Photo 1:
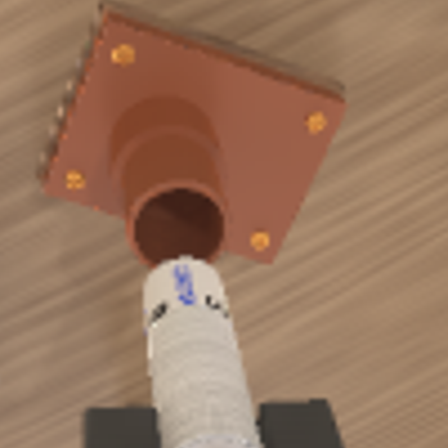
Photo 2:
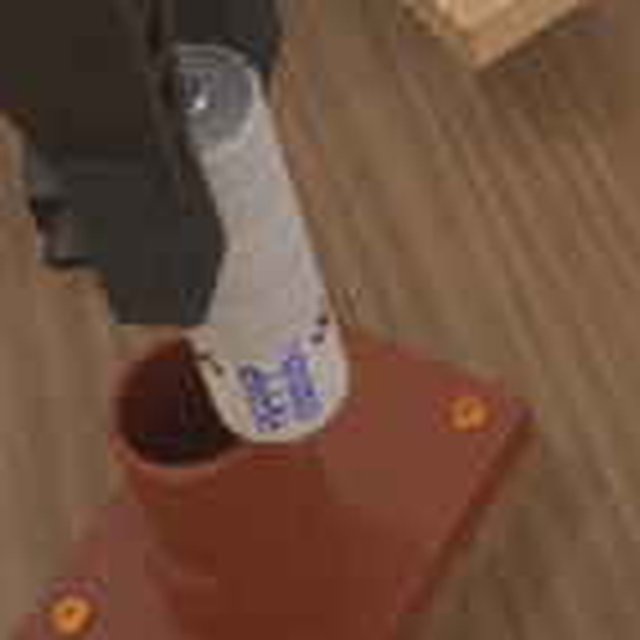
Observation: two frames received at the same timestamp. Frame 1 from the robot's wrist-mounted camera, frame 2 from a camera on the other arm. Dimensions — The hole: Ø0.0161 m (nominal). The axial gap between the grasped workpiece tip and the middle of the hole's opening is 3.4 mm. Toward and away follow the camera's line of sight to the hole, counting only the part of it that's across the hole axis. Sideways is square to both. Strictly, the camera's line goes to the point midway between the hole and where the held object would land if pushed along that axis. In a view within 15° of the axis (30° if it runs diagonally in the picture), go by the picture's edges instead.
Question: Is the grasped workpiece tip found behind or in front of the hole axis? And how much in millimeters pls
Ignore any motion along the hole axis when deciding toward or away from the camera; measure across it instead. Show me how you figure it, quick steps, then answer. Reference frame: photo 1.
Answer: Photo 1: tip at (182,292), hole at (179,229)
Photo 2: tip at (282,385), hole at (190,401)
Let g be the gap along the axis, d the offset away from photo 1's camera, and s the offset to the right in photo 1
s ≈ -1.4 mm
In photo 1 it looks 11.0 mm out along the axis: 0.46 g + 0.89 d + 0.01 s = 11.0
In photo 2 it looks -2.4 mm out along the axis: 0.56 g - 0.3 d + 0.78 s = -2.4
Solving: g = 3.4 mm, d = 10.6 mm
=> behind, 10.6 mm
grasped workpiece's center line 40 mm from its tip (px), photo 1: (207,431)
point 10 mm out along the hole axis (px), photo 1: (184,257)
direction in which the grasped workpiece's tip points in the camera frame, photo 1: [0.01, -0.33, 0.95]
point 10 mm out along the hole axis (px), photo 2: (170,351)
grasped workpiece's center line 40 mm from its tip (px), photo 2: (205,165)
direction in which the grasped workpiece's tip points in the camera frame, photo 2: [0.06, 0.67, 0.74]
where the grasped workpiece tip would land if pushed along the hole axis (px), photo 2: (288,401)
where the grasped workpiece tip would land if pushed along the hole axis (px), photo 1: (181,282)

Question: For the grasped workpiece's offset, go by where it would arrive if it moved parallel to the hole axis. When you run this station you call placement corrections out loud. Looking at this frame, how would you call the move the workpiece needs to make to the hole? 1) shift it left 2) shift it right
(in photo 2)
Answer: 1

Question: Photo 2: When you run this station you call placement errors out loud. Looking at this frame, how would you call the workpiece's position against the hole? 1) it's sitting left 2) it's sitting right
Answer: 2
